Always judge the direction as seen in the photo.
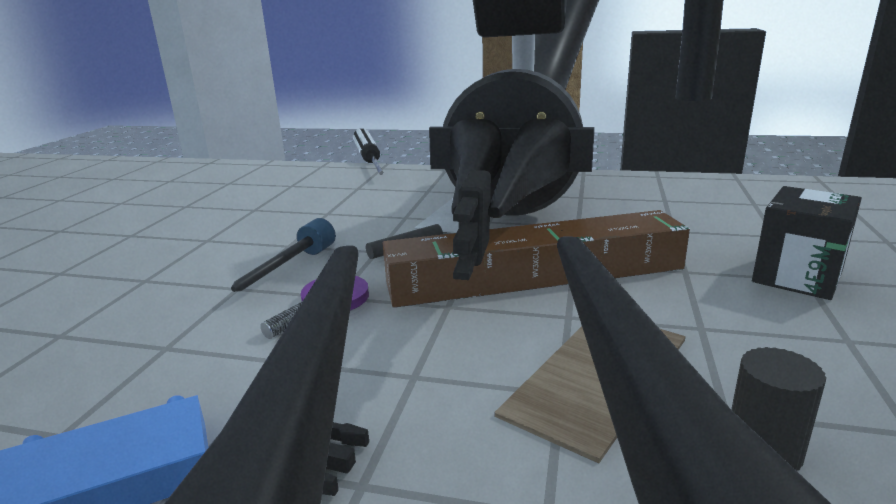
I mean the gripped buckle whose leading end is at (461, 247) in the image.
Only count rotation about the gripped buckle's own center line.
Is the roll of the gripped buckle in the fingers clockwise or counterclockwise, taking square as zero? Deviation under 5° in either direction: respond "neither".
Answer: neither
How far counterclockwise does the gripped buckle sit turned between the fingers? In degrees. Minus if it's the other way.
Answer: -1.8
